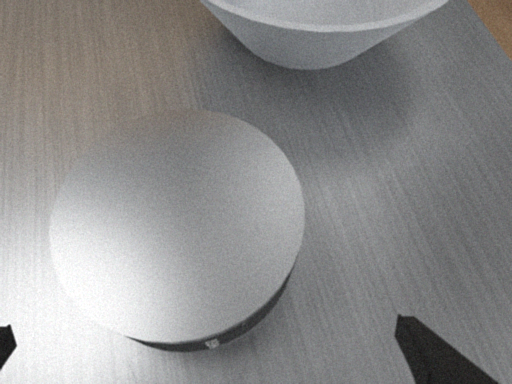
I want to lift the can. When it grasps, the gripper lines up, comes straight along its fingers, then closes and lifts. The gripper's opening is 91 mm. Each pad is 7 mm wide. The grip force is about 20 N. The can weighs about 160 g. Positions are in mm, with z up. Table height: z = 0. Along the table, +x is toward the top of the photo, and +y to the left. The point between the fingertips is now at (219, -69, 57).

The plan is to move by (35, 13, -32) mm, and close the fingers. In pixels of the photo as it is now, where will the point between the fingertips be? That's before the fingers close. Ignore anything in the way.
(185, 237)

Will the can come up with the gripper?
Yes.

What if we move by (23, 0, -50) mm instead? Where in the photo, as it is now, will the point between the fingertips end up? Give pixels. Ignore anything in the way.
(223, 284)

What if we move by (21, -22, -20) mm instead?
(288, 267)
